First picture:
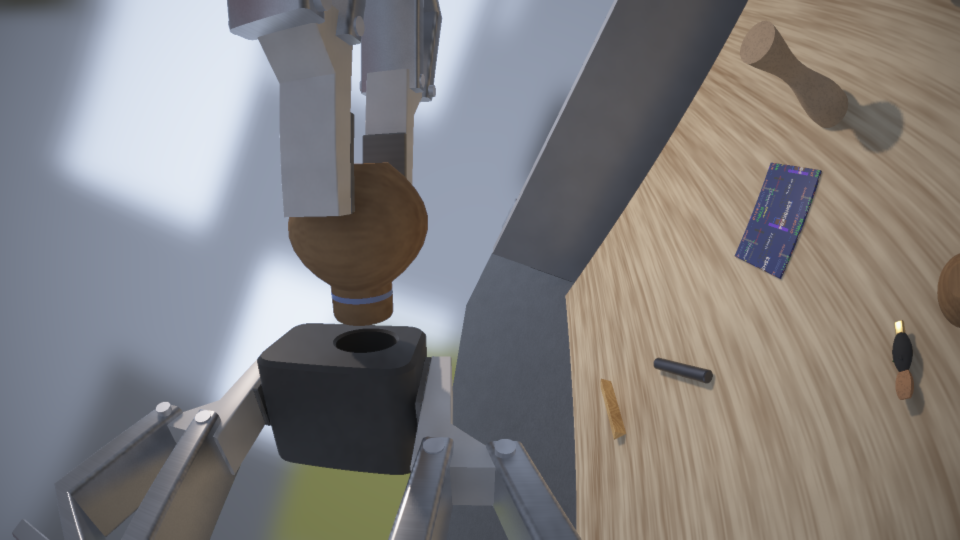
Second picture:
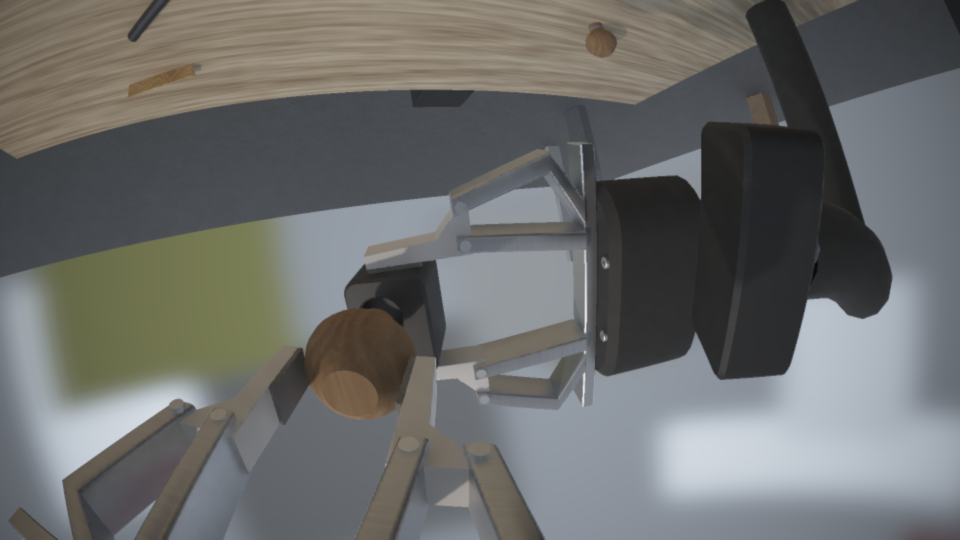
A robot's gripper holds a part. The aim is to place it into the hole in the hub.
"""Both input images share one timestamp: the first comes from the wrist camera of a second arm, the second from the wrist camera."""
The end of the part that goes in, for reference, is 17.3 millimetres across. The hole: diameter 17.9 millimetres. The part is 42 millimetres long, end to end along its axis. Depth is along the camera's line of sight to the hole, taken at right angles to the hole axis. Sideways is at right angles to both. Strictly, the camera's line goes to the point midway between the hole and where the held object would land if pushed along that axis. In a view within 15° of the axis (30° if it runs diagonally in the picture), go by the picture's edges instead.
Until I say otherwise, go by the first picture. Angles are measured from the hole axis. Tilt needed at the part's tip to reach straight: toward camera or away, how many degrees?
Toward, 4°
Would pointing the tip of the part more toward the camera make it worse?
No
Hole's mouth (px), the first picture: (365, 339)
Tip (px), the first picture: (363, 314)
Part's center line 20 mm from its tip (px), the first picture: (359, 245)
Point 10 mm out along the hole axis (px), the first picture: (363, 306)
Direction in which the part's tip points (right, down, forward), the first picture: [-0.02, 0.96, 0.27]
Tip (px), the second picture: (376, 328)
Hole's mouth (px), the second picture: (380, 318)
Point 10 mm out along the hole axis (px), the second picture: (374, 331)
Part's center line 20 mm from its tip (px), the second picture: (364, 355)
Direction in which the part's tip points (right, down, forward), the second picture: [-0.04, -0.33, 0.94]
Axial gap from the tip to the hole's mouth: 0.77 cm
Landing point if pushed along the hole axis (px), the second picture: (380, 318)
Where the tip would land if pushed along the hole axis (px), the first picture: (365, 339)
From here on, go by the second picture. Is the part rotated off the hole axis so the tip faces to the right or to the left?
Left
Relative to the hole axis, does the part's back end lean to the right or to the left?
Right
